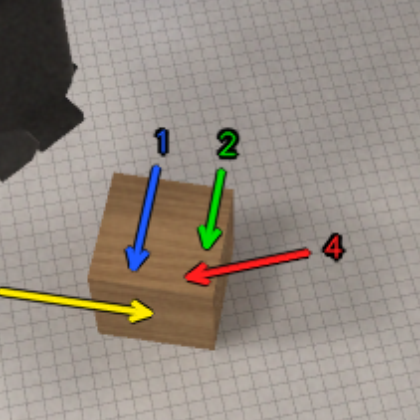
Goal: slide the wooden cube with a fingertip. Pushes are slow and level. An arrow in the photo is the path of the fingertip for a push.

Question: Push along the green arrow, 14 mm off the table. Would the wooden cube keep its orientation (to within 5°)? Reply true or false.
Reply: false
